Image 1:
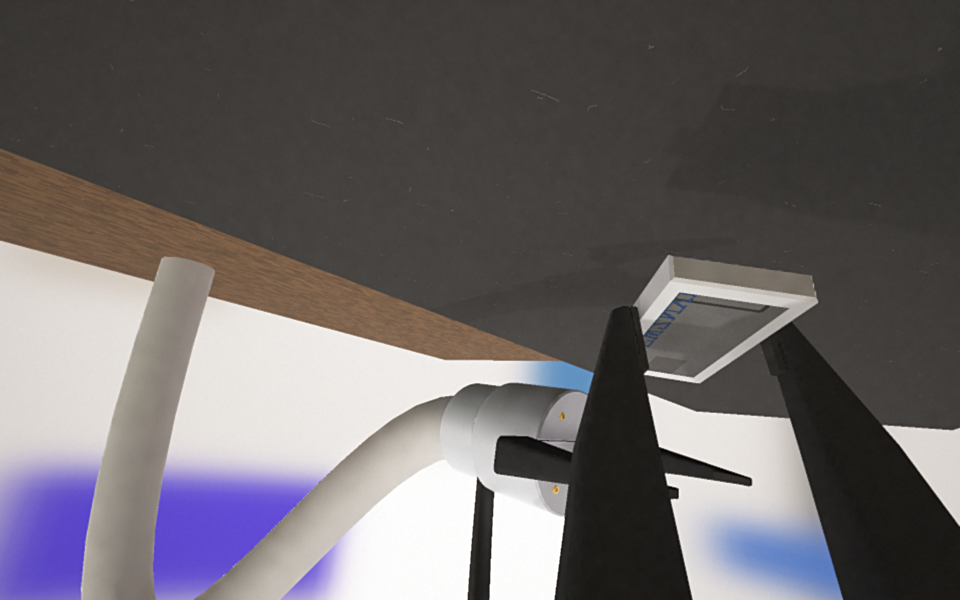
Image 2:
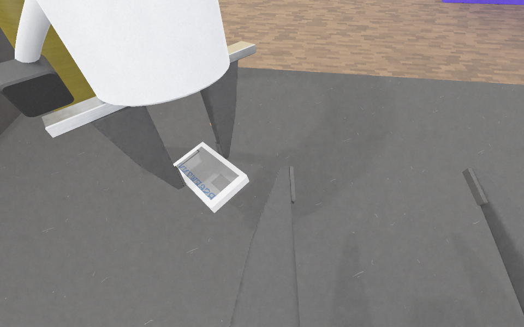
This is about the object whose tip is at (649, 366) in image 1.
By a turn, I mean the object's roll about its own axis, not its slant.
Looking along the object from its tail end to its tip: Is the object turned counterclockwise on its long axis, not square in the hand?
No

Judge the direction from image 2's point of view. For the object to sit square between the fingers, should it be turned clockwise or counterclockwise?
Clockwise
